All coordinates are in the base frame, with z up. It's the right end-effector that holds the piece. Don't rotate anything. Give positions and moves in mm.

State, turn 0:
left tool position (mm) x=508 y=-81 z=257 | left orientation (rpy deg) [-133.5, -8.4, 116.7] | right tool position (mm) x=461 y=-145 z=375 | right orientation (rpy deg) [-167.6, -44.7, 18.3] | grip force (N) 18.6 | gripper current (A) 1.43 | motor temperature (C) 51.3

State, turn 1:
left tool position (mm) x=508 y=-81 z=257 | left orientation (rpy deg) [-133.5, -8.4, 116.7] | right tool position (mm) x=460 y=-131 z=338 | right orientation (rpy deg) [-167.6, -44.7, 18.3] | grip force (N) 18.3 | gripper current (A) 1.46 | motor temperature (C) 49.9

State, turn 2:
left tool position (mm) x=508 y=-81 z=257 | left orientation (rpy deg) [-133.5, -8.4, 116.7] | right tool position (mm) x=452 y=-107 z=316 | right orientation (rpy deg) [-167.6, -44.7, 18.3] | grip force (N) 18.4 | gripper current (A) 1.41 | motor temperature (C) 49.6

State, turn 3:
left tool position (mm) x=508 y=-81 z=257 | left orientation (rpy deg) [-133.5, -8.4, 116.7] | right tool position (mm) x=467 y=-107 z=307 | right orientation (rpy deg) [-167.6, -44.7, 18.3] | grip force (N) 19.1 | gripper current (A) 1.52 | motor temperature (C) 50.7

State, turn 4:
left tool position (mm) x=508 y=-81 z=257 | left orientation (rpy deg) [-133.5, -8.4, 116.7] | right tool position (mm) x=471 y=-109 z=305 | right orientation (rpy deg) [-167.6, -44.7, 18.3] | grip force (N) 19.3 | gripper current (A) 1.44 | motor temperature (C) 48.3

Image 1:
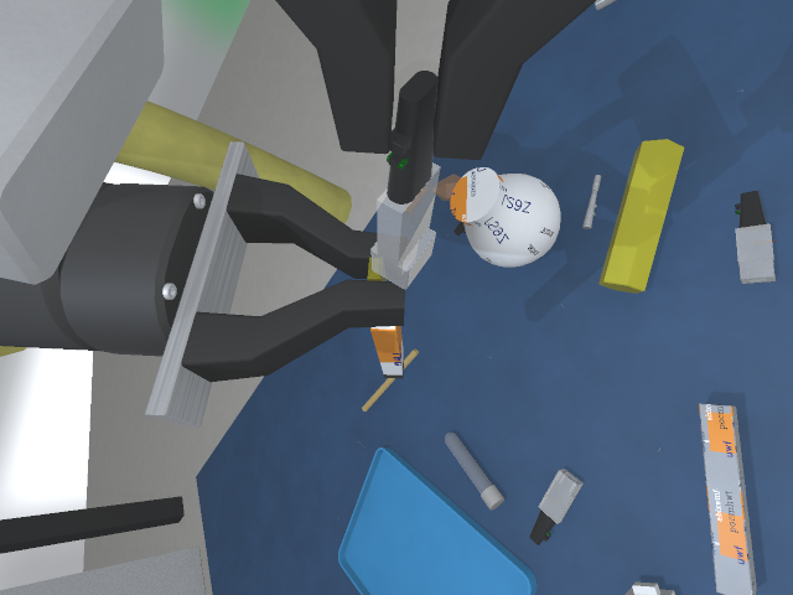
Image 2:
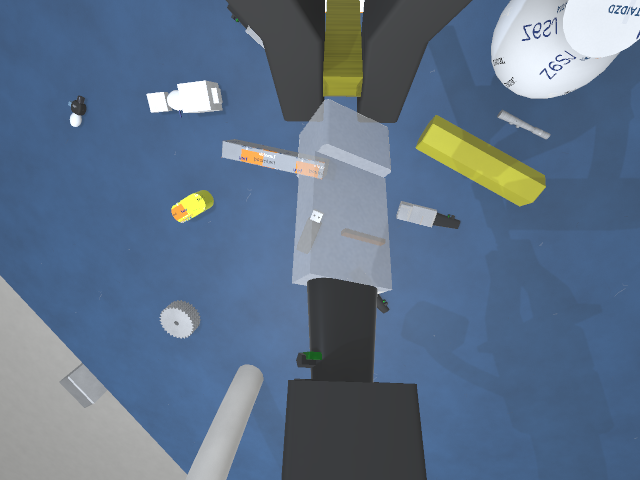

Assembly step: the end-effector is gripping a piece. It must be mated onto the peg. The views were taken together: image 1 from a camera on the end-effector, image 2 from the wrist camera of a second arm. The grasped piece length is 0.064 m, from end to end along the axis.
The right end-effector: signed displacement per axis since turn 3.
x=4 y=-2 z=-2
